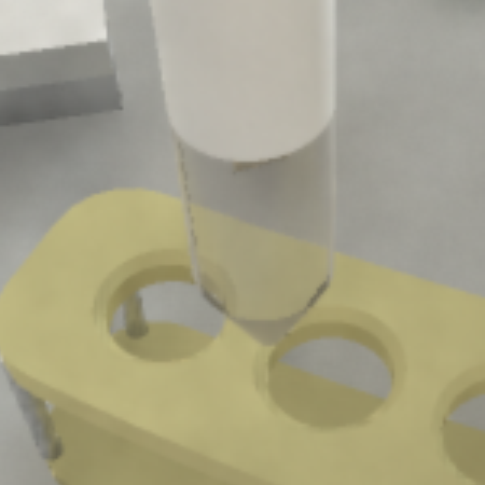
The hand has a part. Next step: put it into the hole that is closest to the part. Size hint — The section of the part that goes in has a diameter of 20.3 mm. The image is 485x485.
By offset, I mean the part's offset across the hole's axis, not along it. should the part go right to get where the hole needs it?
yes
